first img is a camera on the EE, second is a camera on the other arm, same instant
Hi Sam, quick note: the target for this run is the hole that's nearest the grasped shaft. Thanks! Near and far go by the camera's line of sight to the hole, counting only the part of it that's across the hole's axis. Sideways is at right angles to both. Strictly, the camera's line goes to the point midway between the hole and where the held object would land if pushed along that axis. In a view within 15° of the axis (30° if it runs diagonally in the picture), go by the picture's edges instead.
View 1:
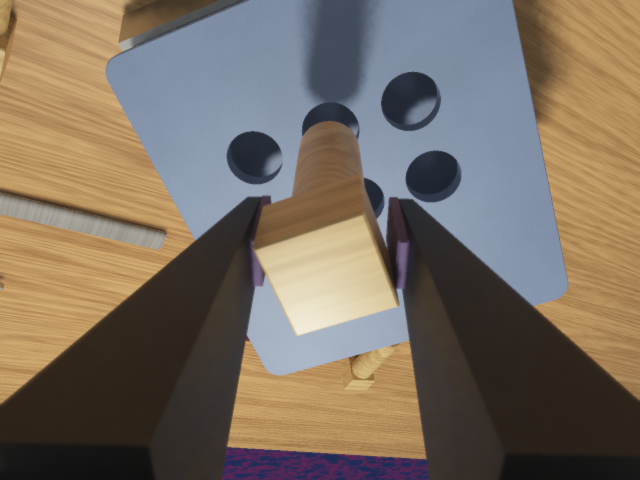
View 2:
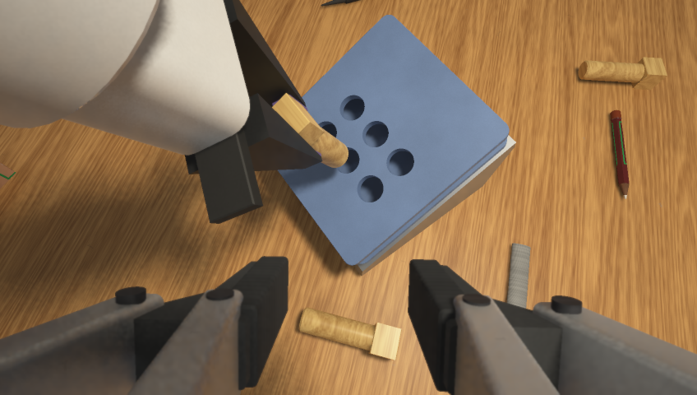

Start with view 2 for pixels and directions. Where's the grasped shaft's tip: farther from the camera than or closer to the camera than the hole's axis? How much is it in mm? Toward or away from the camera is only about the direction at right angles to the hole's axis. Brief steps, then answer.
View 2: leading end at (336, 155), hole at (346, 160)
View 1: leading end at (329, 149), hole at (330, 131)
Let g be the gap along the axis, d the offset away from view 2's camera, and s the offset downward in view 2
s ≈ 0.5 mm
In view 2 it looks 8.3 mm out along the axis: 0.4 g + 0.92 d = 8.3
In view 1 it looks 5.7 mm out along the axis: 0.3 g - 0.6 d - 0.74 s = 5.7
Solving: g = 20.5 mm, d = 0.1 mm
Answer: 0.1 mm farther

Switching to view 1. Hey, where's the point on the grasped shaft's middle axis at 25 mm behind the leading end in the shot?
(329, 178)

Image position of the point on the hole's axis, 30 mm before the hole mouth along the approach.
(330, 160)

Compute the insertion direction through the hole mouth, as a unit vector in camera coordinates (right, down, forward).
[0.02, -0.48, 0.88]

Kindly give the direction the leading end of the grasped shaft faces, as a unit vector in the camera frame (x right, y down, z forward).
[0.02, -0.47, 0.88]

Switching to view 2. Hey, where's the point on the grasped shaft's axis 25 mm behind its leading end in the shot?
(322, 146)

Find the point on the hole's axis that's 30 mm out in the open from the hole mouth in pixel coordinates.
(332, 151)

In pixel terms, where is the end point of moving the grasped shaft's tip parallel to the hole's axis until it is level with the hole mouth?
(346, 161)

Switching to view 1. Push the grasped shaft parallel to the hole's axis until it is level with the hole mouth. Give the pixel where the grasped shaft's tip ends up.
(329, 129)
